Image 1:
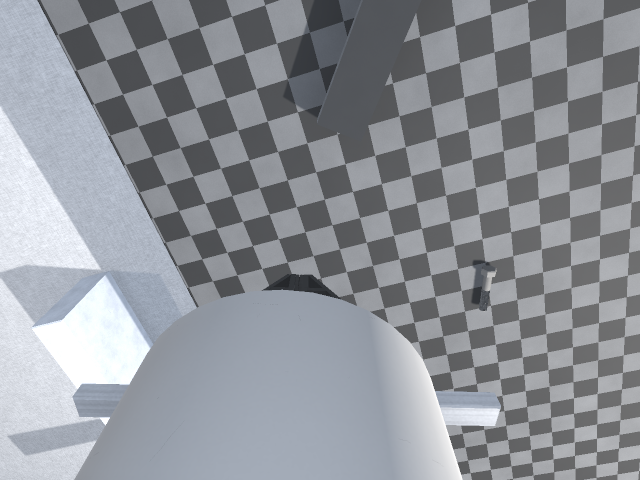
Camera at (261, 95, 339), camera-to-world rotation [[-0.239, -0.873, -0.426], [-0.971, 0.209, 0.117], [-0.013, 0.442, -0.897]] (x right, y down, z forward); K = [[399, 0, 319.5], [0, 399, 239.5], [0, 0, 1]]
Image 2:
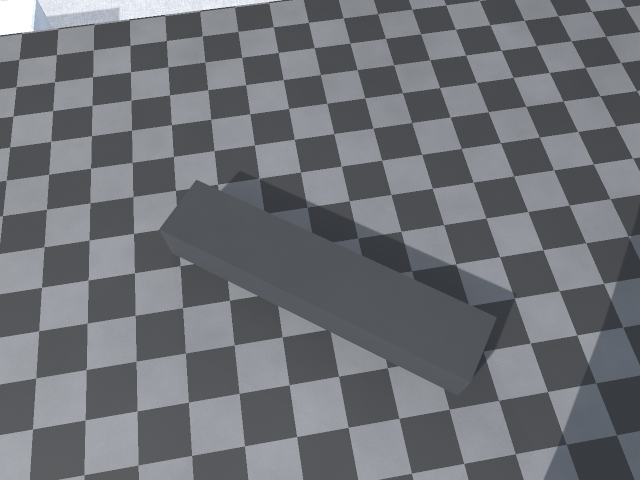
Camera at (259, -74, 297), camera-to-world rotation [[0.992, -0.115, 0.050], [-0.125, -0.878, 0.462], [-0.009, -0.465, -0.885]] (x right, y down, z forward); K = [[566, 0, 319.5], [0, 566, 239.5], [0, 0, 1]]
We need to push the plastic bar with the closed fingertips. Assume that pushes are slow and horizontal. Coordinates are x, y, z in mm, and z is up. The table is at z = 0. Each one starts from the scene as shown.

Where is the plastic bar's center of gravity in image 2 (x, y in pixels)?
(320, 282)

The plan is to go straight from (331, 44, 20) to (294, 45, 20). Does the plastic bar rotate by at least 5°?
Yes.

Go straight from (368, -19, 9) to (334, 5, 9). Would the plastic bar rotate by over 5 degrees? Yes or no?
No

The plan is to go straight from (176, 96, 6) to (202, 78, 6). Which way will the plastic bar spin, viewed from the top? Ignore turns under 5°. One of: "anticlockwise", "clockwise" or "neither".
neither
